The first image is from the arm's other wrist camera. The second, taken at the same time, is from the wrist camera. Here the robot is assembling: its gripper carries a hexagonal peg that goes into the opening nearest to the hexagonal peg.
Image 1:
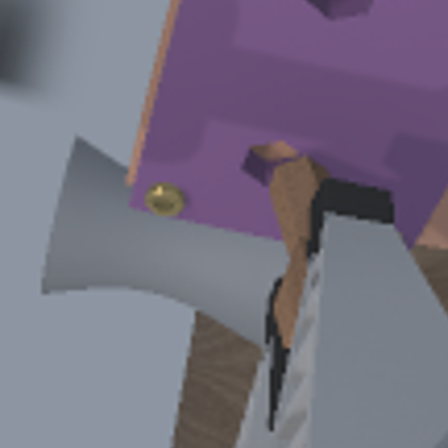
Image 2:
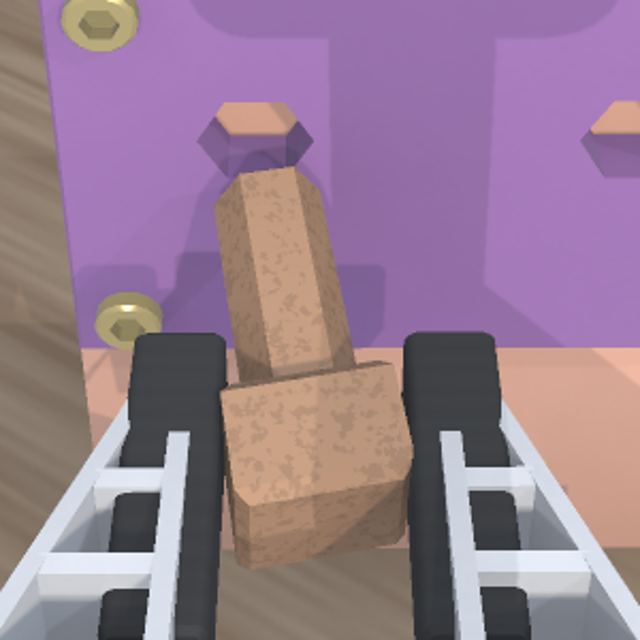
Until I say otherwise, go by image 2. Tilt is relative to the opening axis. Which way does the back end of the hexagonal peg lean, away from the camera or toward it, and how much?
Away from the camera, 11 degrees.
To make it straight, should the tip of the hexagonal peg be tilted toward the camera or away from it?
The tip should be tilted 11° away from the camera.
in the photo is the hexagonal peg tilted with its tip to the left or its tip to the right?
left
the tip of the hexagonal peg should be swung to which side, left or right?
right
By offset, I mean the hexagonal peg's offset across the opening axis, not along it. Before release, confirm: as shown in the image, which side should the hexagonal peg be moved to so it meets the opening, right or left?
Left
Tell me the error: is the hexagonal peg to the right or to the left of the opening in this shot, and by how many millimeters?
To the right, 1.3 millimeters
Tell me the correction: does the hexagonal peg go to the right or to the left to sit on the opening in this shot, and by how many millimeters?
To the left, 1.3 millimeters
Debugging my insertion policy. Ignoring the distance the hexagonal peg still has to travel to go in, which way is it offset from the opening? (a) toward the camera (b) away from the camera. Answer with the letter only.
b
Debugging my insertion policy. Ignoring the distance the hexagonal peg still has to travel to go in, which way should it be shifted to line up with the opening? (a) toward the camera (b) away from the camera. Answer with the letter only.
a
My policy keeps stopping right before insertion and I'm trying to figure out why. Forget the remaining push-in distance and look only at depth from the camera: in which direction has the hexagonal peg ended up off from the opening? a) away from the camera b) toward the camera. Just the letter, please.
a
